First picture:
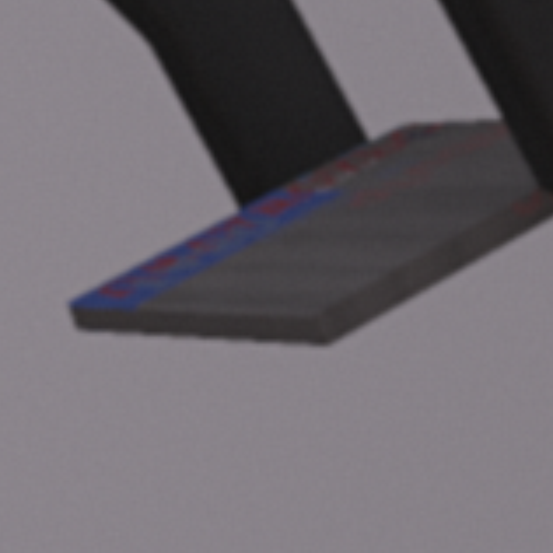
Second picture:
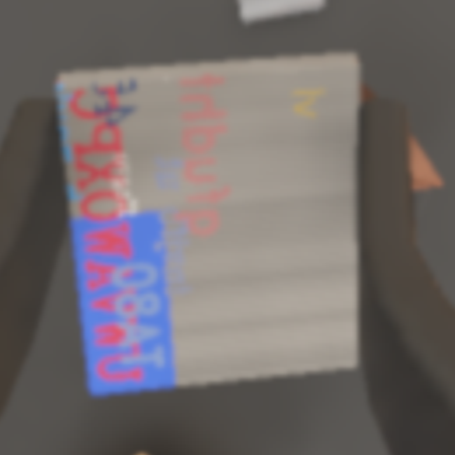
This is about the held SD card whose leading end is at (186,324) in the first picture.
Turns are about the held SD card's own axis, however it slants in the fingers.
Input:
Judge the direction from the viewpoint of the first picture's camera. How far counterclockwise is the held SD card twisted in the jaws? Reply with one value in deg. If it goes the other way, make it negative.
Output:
-8
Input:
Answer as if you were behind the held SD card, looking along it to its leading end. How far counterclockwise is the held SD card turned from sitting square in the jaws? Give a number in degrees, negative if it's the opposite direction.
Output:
8
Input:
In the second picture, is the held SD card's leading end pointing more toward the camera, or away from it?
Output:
away
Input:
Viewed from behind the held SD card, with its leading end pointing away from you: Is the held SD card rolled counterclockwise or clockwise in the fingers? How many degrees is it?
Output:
8° counterclockwise
